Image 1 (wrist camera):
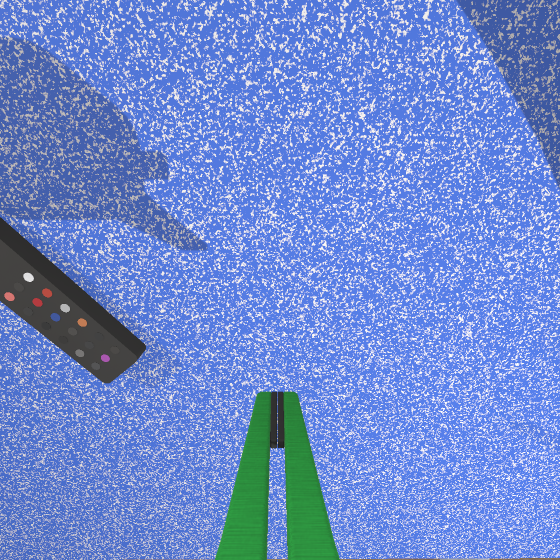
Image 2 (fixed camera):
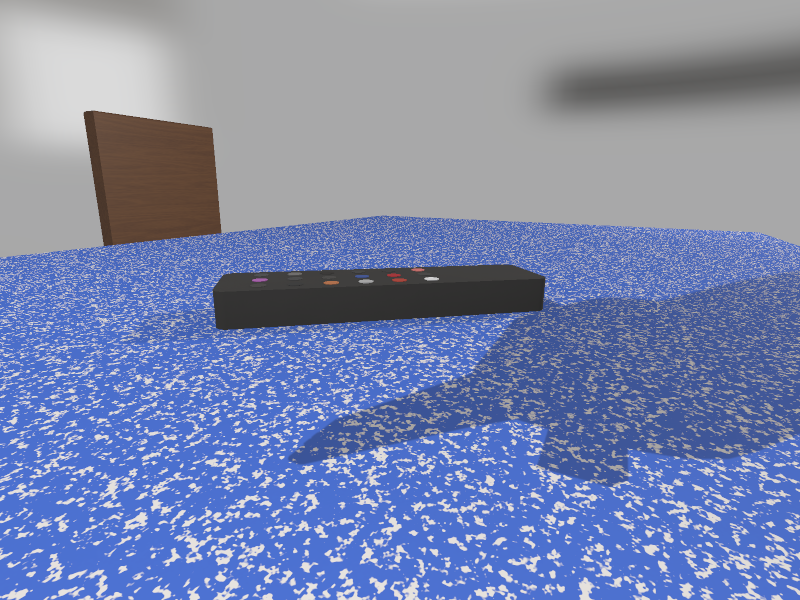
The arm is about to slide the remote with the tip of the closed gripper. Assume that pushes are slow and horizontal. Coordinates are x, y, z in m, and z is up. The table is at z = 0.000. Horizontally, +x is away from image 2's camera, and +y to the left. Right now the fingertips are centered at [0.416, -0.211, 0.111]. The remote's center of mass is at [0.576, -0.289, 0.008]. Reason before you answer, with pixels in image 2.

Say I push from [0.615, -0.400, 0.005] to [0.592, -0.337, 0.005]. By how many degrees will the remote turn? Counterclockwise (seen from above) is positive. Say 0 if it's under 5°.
Center of mass: [385, 292]
Path: [575, 285] to [475, 293]
Looking along the push, its line passes 0.001 m left of the center of mass.
That leaves almost no lever to turn it.
Answer: 0
